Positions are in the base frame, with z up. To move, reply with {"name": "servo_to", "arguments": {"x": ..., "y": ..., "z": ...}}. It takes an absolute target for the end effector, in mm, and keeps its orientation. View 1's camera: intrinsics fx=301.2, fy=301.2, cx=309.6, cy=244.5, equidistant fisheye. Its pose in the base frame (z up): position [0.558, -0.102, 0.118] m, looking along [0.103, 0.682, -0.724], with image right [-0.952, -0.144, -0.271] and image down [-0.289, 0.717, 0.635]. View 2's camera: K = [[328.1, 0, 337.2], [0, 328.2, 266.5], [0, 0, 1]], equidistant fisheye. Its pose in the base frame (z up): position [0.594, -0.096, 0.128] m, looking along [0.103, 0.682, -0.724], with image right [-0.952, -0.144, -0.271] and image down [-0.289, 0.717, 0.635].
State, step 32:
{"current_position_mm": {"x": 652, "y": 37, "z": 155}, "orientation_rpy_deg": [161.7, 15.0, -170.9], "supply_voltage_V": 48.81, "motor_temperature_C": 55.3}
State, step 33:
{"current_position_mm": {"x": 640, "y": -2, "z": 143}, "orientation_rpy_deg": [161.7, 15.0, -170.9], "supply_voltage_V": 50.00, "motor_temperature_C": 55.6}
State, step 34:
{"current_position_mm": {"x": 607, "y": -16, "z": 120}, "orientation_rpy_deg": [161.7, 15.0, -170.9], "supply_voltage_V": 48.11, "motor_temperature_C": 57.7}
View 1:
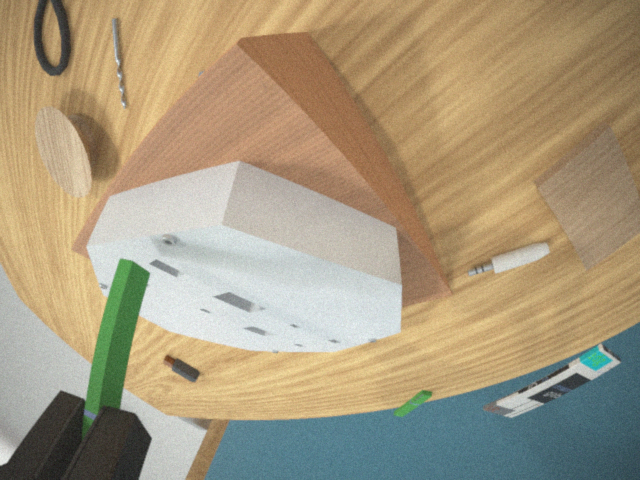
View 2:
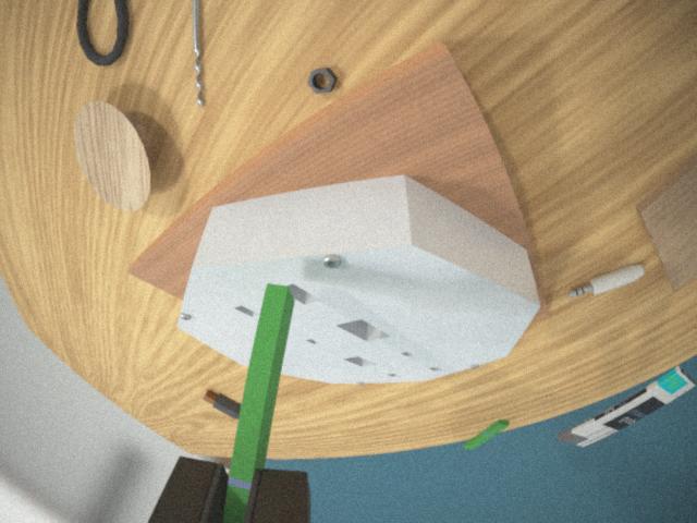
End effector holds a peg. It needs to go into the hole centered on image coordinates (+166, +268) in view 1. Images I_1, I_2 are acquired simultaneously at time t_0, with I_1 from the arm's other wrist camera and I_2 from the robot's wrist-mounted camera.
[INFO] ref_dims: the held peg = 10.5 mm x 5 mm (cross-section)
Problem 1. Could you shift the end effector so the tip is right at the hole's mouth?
{"name": "servo_to", "arguments": {"x": 606, "y": -4, "z": 109}}

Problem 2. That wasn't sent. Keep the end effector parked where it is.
{"name": "servo_to", "arguments": {"x": 607, "y": -16, "z": 120}}

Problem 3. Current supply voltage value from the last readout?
48.11 V

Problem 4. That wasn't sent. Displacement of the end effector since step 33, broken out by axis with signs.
{"x": -33, "y": -14, "z": -23}

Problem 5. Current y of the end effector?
-16 mm
